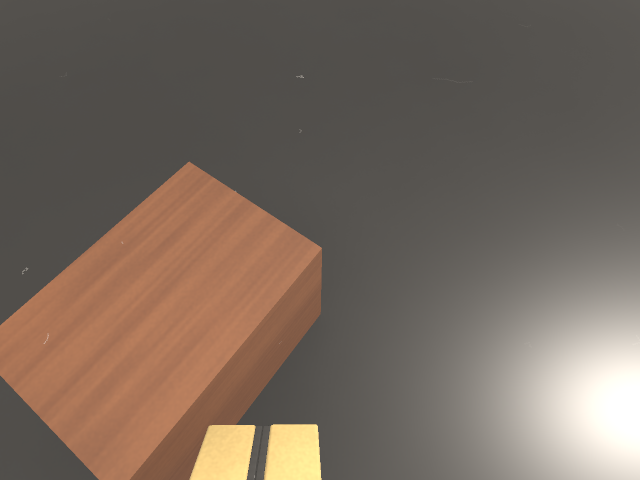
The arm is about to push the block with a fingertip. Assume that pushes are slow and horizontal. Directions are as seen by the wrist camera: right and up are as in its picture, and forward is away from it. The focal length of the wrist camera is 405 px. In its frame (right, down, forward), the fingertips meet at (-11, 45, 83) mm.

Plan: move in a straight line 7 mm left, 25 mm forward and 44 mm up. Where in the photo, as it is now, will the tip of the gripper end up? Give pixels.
(249, 241)

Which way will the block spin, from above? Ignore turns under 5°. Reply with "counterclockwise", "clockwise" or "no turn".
counterclockwise

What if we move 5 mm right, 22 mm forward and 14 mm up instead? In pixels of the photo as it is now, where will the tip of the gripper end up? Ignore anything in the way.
(296, 358)
